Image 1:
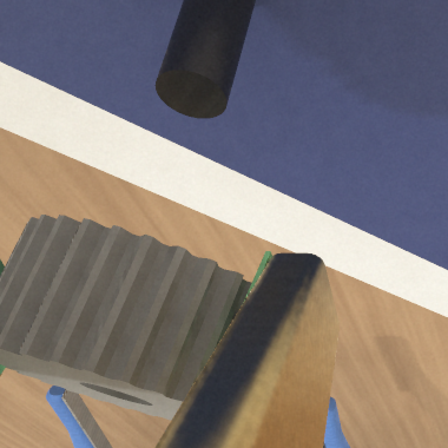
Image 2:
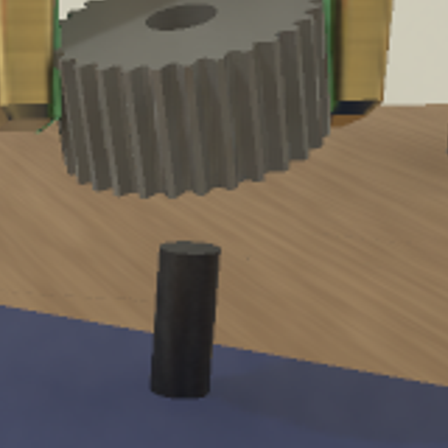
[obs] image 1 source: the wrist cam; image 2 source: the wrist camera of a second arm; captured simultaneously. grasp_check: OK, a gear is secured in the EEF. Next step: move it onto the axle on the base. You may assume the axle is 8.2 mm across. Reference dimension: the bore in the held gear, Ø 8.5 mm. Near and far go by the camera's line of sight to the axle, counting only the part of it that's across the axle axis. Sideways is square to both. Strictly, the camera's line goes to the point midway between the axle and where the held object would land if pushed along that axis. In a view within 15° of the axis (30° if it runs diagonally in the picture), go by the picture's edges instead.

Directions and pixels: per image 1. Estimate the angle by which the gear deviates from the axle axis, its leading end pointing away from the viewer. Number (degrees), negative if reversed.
-16

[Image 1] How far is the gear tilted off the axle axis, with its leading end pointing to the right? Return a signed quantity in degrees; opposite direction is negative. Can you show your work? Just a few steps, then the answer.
Leading end at (167, 276)
10 mm back along its center line: (136, 349)
If it were straight, that would be at (147, 345)
The difference has a component of 10.1 px to the left
At about 9.02 px/mm, that's 10.1 / 9.02 = 1.1 mm
Its rear end leans asin(1.1 / 10) = 6° that way, so its leading end points to the right
So: 6

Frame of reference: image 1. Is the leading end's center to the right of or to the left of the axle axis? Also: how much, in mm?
3.2 mm right

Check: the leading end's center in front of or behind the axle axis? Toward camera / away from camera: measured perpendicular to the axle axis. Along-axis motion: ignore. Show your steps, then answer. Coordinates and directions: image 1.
Image 1: leading end at (167, 276), axle at (191, 95)
Image 2: leading end at (195, 140), axle at (190, 247)
Let g be the gap along the axis, d the offset away from image 1's camera, and s the offset to the right in image 1
s ≈ 3.2 mm
In image 1 it looks 22.8 mm out along the axis: 0.76 g + 0.65 d - 0.01 s = 22.8
In image 2 it looks 13.1 mm out along the axis: 0.98 g - 0.2 d - 0.05 s = 13.1
Solving: g = 16.7 mm, d = 15.6 mm
So: behind

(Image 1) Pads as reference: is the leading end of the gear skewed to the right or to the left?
right
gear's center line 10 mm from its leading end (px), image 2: (186, 63)
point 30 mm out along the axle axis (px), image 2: (207, 19)
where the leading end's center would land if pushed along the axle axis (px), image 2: (185, 273)
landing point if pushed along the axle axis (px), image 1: (196, 174)

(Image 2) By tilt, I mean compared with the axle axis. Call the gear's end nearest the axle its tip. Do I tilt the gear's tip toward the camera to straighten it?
Yes.
